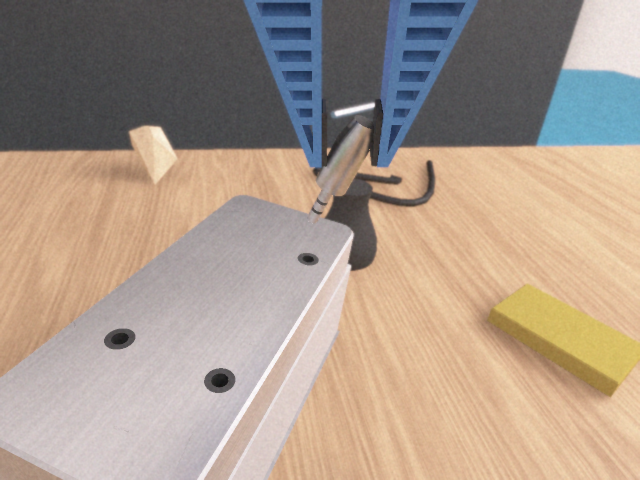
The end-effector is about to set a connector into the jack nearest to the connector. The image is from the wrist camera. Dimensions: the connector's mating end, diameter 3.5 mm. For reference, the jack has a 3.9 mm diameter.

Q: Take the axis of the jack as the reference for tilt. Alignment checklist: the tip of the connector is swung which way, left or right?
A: left
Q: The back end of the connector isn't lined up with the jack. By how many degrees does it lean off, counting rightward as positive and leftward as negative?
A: +16°
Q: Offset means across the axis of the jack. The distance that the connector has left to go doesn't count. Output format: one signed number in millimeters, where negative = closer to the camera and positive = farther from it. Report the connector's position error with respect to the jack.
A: -2.5
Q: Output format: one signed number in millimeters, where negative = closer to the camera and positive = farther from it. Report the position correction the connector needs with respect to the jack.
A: 2.5
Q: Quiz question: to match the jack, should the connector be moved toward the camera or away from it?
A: Away from it
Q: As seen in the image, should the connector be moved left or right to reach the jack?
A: Right
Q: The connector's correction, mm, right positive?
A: 0.8 mm
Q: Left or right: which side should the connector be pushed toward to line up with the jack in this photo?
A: right
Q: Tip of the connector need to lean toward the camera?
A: Yes
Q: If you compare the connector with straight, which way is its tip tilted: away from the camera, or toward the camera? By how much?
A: Away from the camera, 6 degrees
